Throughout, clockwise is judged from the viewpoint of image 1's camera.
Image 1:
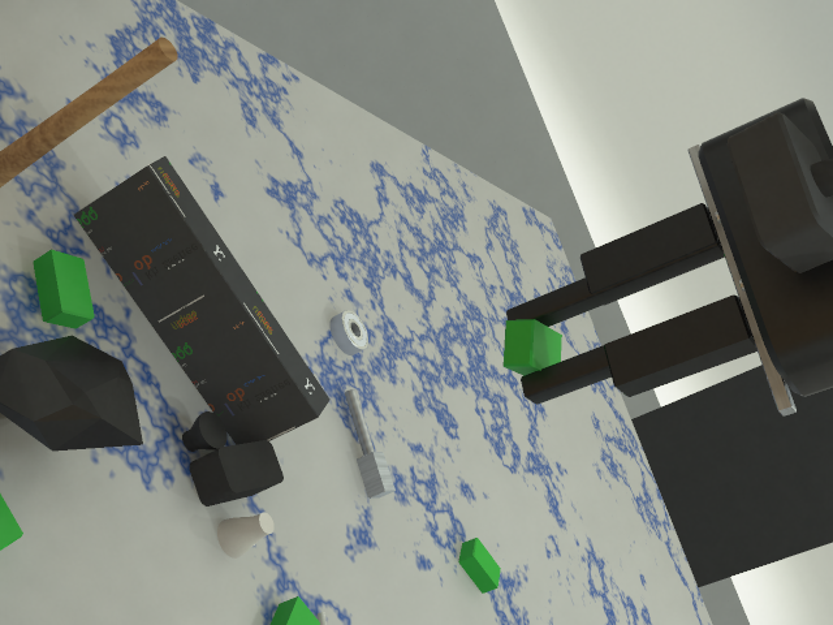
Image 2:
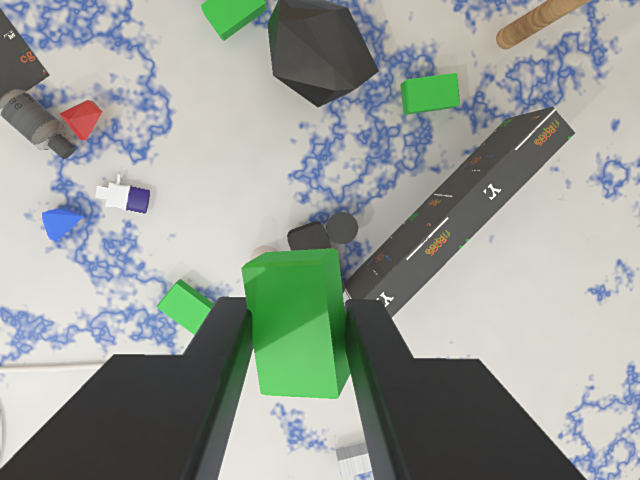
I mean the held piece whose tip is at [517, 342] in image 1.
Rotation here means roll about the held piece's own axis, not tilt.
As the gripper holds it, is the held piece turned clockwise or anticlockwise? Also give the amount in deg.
Clockwise, 19 degrees

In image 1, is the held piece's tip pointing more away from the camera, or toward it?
Toward

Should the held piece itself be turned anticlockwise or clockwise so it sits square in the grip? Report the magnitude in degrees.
Anticlockwise, 19 degrees
